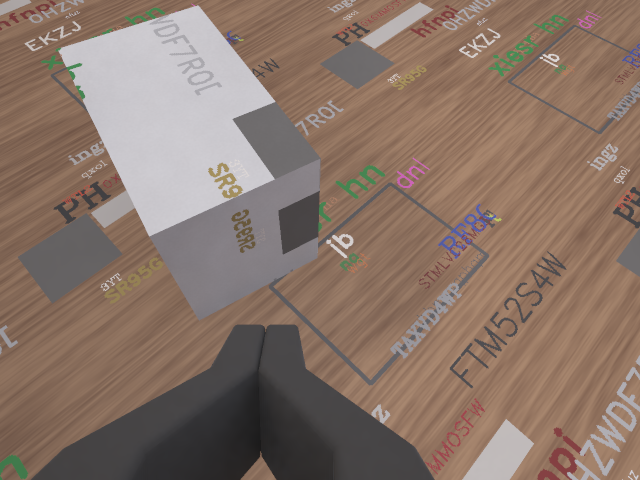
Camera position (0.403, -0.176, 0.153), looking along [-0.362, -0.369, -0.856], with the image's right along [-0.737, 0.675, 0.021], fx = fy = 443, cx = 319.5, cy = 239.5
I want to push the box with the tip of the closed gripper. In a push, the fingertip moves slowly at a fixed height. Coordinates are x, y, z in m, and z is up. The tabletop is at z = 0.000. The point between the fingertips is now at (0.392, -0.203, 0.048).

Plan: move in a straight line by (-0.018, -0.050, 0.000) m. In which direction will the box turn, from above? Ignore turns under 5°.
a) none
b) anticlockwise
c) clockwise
a

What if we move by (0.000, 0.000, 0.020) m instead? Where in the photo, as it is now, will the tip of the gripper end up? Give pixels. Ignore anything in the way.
(258, 340)

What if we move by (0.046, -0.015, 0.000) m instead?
(48, 462)

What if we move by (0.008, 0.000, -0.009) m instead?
(245, 398)
